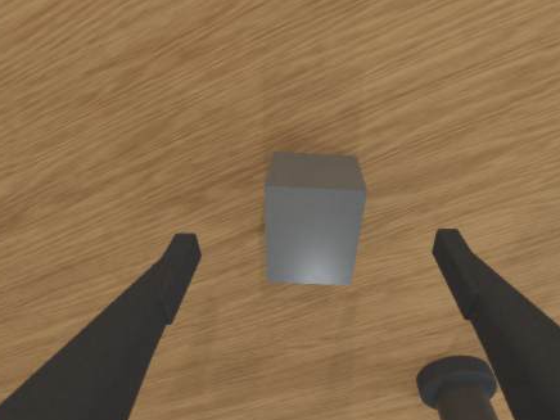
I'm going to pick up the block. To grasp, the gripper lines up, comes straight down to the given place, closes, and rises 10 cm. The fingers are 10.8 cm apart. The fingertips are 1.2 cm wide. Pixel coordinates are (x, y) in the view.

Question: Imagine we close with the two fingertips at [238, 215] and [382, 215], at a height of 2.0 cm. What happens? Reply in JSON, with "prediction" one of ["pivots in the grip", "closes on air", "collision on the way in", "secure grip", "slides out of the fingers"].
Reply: {"prediction": "secure grip"}
